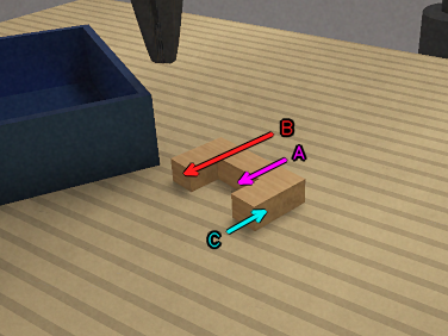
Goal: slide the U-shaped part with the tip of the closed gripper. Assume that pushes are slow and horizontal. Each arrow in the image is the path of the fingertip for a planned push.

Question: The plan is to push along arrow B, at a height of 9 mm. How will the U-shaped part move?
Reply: It slides, and turns counterclockwise by about 40° (seen from above).
